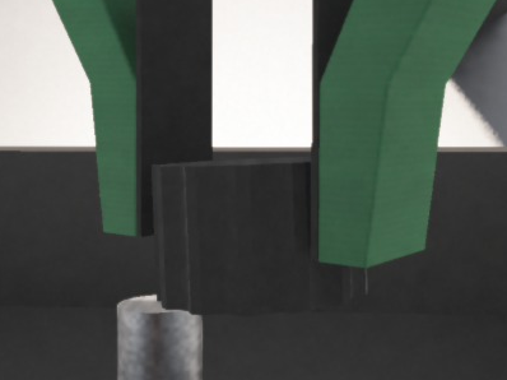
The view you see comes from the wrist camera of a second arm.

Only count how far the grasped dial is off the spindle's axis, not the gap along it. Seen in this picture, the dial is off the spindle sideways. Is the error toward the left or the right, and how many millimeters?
Toward the right, 10.4 mm

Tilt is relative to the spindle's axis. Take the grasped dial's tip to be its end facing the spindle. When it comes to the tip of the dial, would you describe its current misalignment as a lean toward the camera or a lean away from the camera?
Toward

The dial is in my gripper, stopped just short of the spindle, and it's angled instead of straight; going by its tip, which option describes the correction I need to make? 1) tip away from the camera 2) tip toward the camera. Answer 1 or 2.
1

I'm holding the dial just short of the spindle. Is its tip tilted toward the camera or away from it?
Toward the camera.

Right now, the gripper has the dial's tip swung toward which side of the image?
Right

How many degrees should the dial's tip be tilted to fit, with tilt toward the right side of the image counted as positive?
-2°

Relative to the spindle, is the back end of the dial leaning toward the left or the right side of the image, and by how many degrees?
Toward the left side, 2 degrees

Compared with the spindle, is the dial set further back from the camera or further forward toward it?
Further forward

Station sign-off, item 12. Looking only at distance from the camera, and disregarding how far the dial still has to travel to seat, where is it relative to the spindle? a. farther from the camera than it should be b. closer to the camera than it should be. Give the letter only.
b
